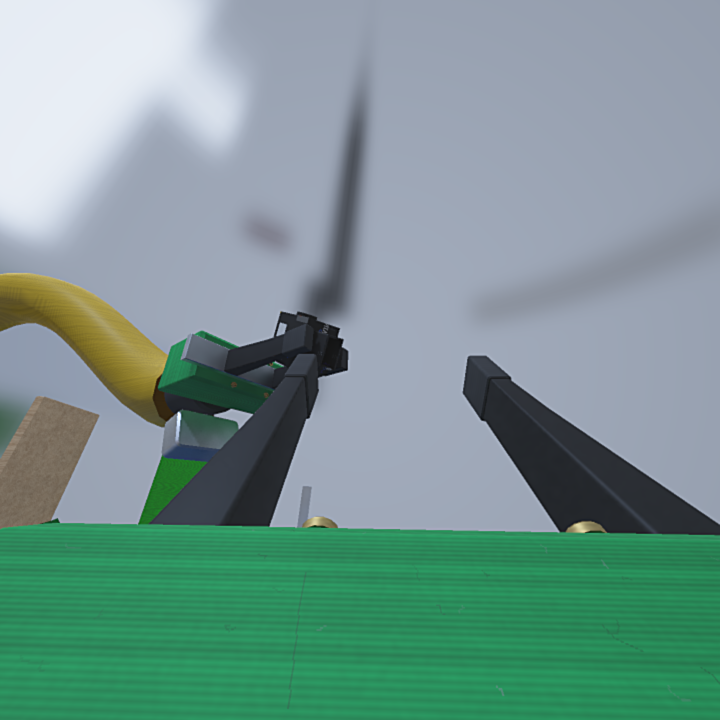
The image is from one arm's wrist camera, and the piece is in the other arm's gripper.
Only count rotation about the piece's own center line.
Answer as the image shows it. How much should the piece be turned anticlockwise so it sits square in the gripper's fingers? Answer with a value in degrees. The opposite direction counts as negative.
-13
